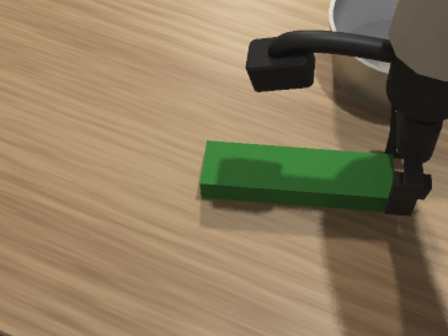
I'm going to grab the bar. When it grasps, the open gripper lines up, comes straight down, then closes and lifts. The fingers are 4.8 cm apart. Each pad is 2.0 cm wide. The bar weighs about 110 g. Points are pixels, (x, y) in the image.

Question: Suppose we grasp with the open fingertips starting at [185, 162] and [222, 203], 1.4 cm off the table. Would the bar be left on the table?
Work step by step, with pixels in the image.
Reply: Way in: clear.
The fingers overlap it by 0.7 cm from their tips.
They meet a corner or a slope.
That's too steep for friction to hold.
Answer: Yes
